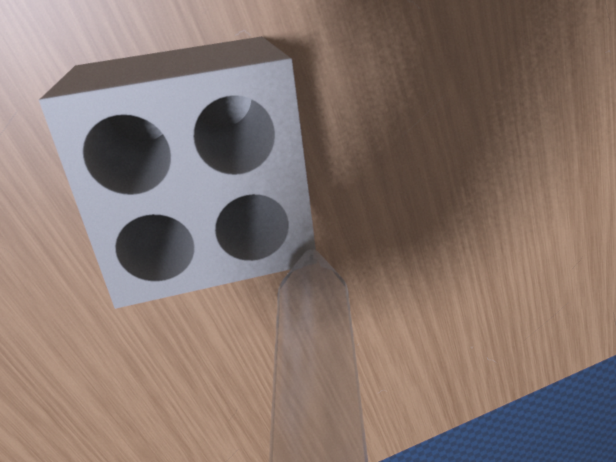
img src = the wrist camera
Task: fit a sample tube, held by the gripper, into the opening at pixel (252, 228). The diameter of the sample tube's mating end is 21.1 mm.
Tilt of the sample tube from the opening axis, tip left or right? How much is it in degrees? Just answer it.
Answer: 14° right

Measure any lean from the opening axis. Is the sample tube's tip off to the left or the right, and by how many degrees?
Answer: The right, 14°

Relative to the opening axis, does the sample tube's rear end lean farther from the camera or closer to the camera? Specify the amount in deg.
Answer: 4° farther

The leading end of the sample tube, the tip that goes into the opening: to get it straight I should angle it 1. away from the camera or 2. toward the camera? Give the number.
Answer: 1

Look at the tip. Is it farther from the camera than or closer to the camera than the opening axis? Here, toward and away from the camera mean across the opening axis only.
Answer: farther

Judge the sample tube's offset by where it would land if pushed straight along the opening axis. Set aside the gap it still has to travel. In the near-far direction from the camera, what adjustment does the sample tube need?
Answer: Move it nearer the camera.
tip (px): x=311, y=255
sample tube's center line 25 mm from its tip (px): x=313, y=308
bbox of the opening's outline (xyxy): [215, 194, 288, 260]
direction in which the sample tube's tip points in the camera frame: [-0.01, -0.56, 0.83]

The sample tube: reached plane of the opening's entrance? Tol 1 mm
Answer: yes
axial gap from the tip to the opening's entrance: 0.8 mm
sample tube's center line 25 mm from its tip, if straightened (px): x=331, y=297
